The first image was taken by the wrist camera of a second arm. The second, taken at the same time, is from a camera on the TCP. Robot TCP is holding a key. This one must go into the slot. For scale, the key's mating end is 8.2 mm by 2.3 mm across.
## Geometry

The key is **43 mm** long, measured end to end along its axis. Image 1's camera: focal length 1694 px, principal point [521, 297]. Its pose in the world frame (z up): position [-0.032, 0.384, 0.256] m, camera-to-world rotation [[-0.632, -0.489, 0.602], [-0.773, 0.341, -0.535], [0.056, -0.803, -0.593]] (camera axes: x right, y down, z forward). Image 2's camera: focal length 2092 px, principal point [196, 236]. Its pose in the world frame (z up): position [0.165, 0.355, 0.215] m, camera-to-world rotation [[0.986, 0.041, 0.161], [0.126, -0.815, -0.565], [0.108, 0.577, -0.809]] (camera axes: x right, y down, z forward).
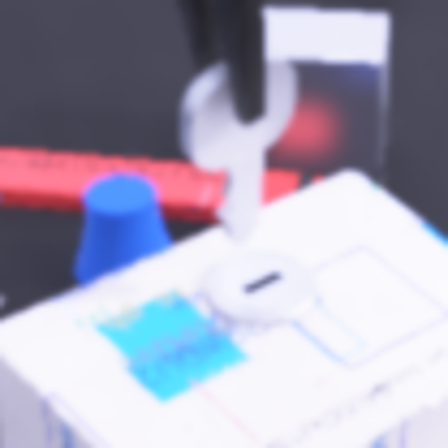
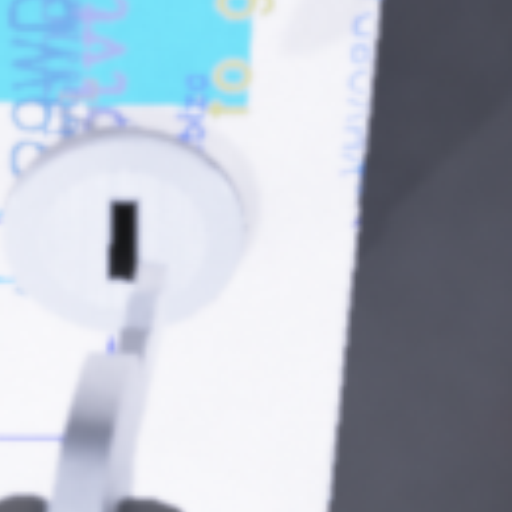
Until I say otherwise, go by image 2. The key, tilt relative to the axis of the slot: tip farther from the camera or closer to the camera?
farther

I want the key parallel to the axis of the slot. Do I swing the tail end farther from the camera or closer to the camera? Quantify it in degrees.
farther, 6.5 deg

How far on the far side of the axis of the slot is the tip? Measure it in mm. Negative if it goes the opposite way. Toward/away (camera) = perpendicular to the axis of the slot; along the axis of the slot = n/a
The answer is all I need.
-4

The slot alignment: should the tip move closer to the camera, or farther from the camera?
farther

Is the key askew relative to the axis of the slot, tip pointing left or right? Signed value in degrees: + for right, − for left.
7.8

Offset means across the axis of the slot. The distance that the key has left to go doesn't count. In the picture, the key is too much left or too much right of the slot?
Too much right

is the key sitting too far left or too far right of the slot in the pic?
too far right
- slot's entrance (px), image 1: [262, 283]
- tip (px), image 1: [238, 241]
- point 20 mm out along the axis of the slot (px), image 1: [264, 196]
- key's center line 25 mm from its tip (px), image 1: [238, 143]
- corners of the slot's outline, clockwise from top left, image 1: [238, 288], [276, 270], [285, 278], [247, 296]
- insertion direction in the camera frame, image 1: [-0.12, 0.76, 0.64]
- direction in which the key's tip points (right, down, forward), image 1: [-0.13, 0.64, 0.76]
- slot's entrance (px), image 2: [123, 241]
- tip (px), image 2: [155, 276]
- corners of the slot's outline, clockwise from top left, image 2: [108, 198], [140, 199], [138, 282], [106, 281]
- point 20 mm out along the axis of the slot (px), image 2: [122, 390]
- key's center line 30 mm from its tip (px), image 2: [99, 494]
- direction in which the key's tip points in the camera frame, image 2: [0.11, -0.48, 0.87]
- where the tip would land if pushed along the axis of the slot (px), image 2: [155, 206]
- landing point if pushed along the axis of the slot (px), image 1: [237, 283]
